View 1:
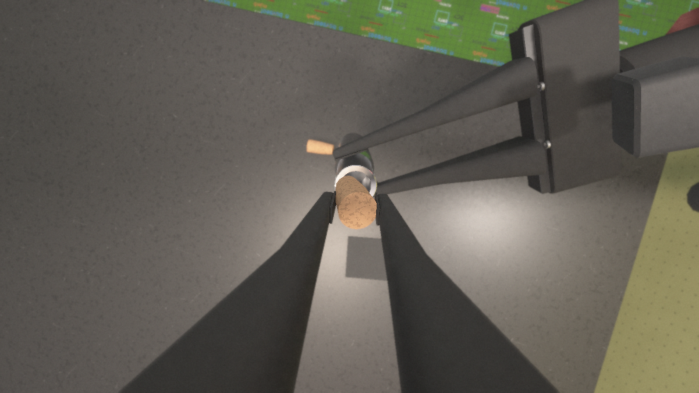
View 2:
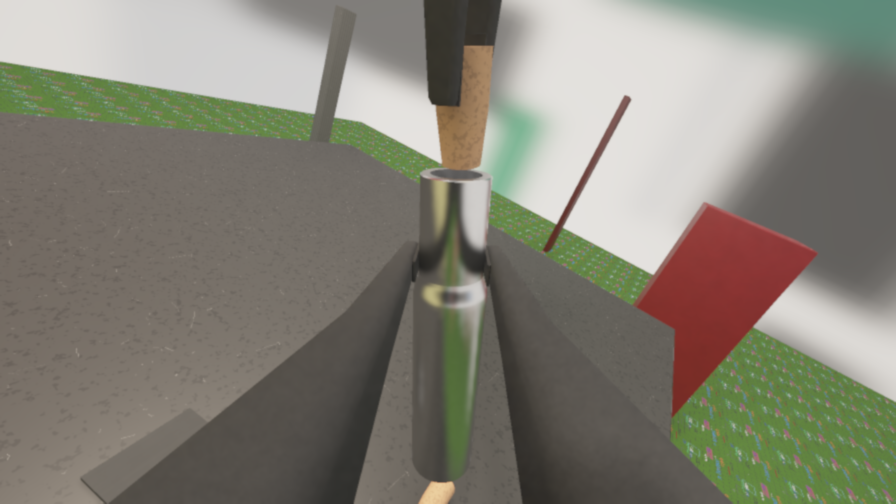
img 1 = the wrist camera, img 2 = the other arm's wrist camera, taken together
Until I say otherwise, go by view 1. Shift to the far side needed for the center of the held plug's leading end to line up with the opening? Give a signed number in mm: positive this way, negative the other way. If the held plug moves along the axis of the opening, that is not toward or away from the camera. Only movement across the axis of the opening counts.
+0.1

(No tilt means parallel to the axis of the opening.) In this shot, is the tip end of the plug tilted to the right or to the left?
It's tilted to the left.

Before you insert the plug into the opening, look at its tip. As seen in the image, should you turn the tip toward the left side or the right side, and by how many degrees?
The right side, 8 degrees

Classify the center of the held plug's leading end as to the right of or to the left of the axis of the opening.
Left

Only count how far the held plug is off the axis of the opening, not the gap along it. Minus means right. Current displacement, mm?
4.6 mm
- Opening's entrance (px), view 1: [355, 186]
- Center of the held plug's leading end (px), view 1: [347, 187]
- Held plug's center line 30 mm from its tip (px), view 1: [356, 207]
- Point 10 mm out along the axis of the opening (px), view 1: [356, 191]
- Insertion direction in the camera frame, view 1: [0.00, -0.33, 0.94]
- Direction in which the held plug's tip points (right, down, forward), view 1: [-0.14, -0.33, 0.93]
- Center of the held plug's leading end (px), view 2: [461, 164]
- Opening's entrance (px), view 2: [456, 173]
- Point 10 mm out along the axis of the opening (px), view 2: [458, 142]
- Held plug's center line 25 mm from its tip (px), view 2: [462, 82]
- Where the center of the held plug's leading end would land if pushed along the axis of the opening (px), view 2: [460, 171]
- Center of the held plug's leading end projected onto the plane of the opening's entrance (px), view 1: [347, 185]
